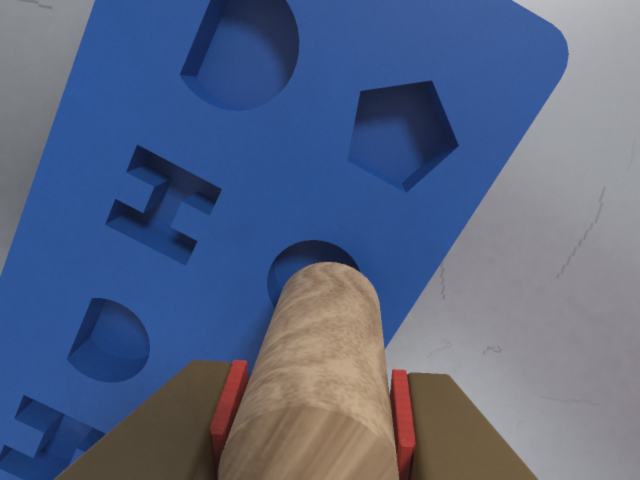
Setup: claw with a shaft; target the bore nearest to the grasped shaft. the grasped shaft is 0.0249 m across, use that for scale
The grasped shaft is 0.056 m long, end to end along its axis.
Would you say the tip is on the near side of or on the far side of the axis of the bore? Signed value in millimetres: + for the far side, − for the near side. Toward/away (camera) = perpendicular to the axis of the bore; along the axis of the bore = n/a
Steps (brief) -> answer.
Tip at (328, 309), bore at (314, 286)
Gap along the axis ≈ 8.5 mm
Pushed straight in, it lands at (330, 296)
Its miss has a component of 7.3 px to the far side
Scale that way ≈ 3.53 px/mm
Offset = 7.3 / 3.53 = 2.1 mm
Answer: +2.1
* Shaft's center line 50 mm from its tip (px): (311, 451)
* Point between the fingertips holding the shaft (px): (318, 392)
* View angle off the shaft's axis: 25°
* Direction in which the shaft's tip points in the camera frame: [0.07, -0.29, 0.95]
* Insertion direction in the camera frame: [0.07, -0.29, 0.95]
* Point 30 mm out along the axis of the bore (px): (302, 341)
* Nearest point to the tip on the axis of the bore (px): (311, 299)
